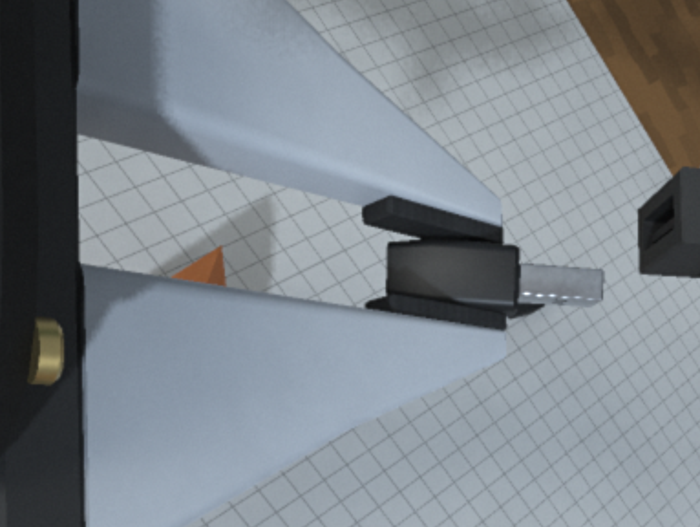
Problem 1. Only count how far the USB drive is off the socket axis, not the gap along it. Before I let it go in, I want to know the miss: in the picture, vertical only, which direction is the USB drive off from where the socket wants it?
Down
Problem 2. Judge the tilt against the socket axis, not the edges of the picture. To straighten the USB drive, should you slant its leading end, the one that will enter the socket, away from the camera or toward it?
away
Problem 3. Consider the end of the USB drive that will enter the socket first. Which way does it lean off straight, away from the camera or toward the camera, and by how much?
Toward the camera, 10°
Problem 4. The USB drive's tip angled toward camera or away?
toward
